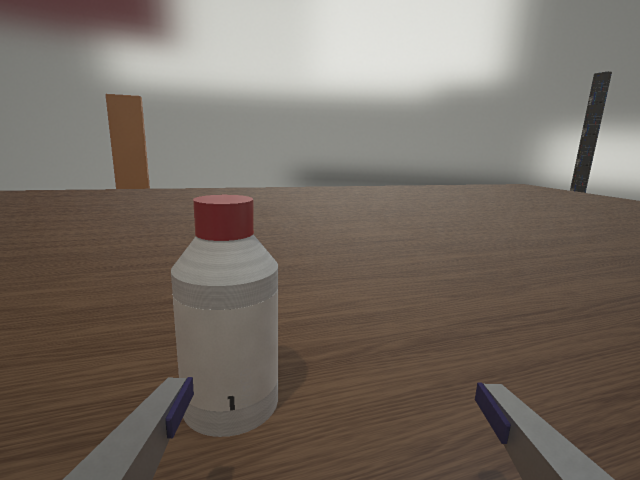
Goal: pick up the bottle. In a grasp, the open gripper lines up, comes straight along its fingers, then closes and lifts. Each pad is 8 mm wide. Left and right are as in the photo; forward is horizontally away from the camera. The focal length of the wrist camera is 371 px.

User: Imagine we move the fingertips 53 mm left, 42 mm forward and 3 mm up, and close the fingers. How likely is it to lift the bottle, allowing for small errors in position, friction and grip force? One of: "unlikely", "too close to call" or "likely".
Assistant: too close to call
